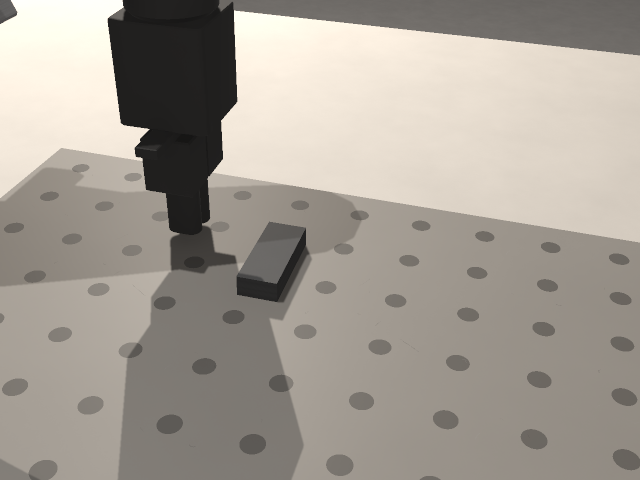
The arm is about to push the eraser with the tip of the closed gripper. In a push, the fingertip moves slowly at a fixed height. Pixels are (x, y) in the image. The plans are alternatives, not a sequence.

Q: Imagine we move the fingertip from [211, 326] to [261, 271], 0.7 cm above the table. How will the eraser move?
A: It slides along with almost no turn.

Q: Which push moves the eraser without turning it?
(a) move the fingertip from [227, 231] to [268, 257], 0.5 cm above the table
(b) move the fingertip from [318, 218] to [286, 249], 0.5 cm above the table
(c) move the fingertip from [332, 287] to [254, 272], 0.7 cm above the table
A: (b)

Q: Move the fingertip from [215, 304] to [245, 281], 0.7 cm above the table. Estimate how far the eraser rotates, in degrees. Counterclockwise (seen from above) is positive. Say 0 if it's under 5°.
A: 0

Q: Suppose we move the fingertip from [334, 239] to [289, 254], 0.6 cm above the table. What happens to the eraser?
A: It slides, and turns counterclockwise by about 15° (seen from above).

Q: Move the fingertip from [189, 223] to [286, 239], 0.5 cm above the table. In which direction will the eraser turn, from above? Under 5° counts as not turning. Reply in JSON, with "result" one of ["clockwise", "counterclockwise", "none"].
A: {"result": "clockwise"}

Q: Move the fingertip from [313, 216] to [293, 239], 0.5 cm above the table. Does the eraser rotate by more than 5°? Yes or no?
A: No
